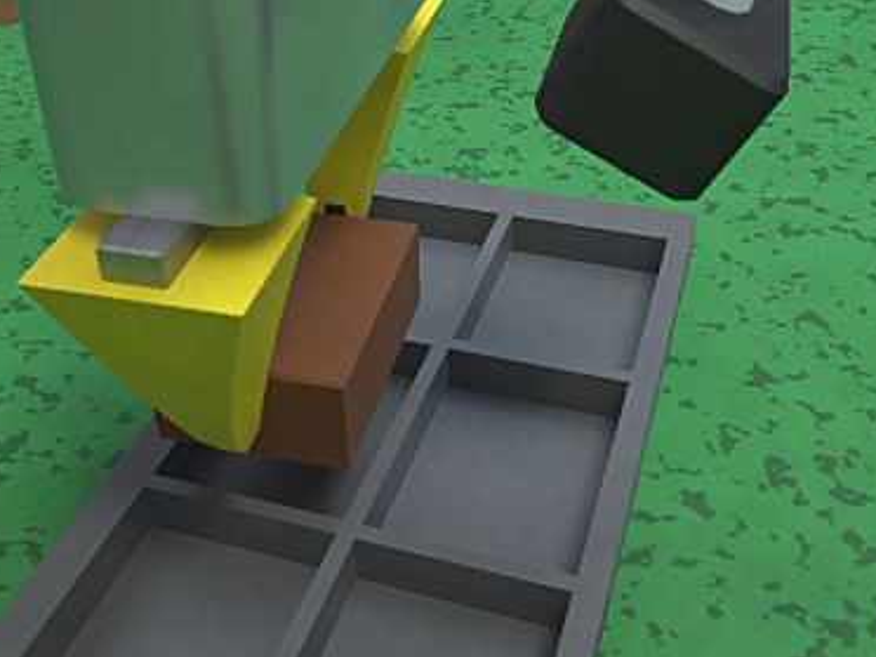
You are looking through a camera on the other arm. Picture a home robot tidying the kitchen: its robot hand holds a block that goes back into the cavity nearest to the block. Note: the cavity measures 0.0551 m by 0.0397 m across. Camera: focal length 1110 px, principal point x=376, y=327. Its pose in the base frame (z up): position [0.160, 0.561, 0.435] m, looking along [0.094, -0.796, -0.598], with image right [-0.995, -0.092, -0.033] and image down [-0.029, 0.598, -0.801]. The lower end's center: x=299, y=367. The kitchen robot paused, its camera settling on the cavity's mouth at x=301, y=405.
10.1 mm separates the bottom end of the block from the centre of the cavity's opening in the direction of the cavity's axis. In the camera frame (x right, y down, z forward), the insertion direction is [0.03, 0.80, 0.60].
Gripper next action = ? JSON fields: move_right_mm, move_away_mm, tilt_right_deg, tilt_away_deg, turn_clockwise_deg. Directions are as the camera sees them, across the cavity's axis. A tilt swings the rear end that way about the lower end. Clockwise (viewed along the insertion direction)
{"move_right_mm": -0.3, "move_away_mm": 0.1, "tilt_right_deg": 1, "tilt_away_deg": 1, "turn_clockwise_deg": 4}

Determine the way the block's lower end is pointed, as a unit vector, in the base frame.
[-0.01, -0.02, -1.00]

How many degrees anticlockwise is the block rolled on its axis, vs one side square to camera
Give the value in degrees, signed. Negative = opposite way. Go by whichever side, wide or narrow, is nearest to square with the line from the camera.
-23

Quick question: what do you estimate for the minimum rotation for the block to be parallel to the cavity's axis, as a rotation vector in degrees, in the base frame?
[1, 0, 0]

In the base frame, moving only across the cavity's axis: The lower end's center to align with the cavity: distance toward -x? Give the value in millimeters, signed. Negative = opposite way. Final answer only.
0

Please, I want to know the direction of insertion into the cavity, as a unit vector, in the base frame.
[0.00, 0.00, -1.00]
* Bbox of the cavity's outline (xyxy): [152, 314, 432, 520]
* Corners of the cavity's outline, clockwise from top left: x=268, y=314, x=432, y=345, x=343, y=520, x=152, y=473
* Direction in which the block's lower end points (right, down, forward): [0.04, 0.79, 0.61]
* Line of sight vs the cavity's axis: 50°
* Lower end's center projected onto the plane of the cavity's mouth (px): x=303, y=405
